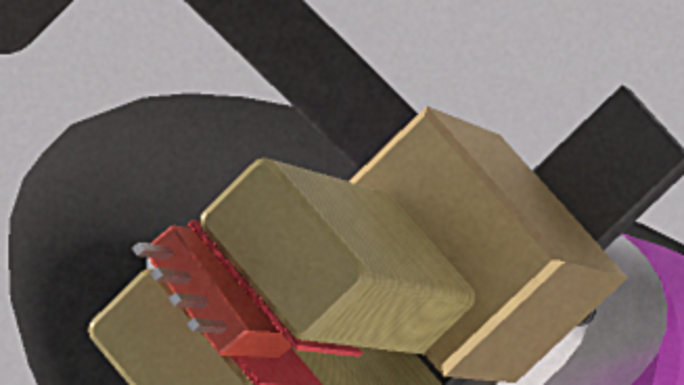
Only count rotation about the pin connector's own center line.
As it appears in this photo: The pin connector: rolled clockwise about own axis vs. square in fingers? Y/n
Yes
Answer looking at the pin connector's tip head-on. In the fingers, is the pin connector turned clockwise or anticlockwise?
Clockwise
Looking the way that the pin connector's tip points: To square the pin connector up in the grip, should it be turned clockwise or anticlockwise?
Clockwise
